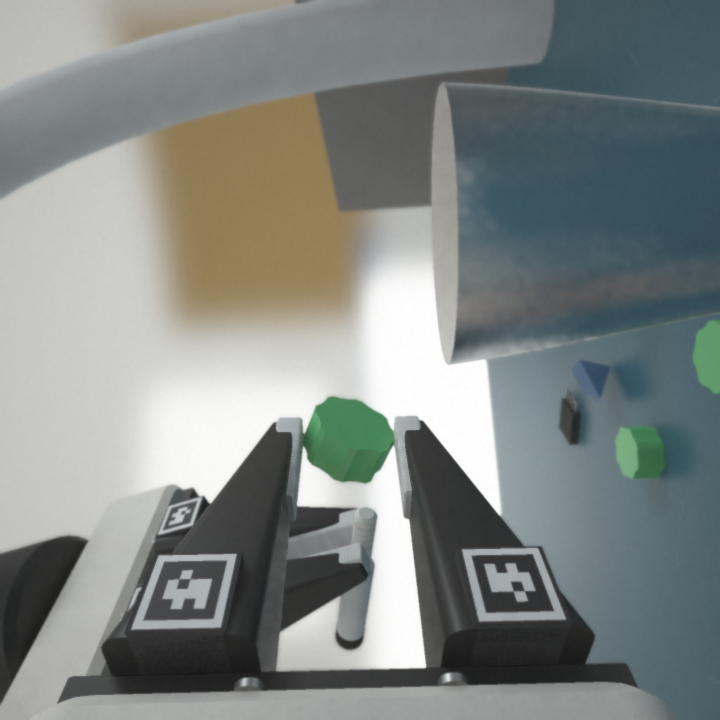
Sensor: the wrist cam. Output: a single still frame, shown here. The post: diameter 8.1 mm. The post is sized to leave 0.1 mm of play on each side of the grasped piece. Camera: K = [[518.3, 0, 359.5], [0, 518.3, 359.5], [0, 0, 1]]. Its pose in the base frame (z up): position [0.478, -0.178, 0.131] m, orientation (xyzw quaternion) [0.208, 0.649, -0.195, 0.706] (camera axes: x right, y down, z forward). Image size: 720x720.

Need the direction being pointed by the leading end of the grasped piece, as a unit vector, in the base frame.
[0.78, 0.46, 0.43]

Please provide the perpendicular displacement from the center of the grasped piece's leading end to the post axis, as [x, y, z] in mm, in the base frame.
[2.3, -0.6, -10.6]

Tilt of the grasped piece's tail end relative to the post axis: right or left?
Right

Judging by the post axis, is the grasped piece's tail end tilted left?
No

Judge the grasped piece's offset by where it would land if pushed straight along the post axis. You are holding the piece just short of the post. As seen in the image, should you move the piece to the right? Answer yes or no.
Yes

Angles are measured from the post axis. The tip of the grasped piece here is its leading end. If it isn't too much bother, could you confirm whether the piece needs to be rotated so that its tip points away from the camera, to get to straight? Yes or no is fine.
Yes

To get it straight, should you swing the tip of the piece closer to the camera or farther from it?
farther

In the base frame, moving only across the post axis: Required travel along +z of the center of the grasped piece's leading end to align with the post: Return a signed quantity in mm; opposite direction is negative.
-10.6

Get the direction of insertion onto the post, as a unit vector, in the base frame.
[0.87, 0.46, 0.17]

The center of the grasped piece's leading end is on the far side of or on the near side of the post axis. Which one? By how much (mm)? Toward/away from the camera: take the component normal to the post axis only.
Near side, 2.0 mm

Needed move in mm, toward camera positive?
-2.0 mm

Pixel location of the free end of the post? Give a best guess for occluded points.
[366, 512]

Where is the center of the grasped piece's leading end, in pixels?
[341, 454]

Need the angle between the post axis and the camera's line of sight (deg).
44.4°

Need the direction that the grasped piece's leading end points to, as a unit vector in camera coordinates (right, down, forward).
[-0.36, 0.83, 0.43]

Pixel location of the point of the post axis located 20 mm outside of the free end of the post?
[372, 468]

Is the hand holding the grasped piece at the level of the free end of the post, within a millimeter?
No

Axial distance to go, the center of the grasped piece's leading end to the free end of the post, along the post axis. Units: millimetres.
26.2 mm

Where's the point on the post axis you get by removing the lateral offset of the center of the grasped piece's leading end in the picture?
[374, 454]

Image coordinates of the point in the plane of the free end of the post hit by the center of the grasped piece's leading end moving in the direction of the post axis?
[335, 513]
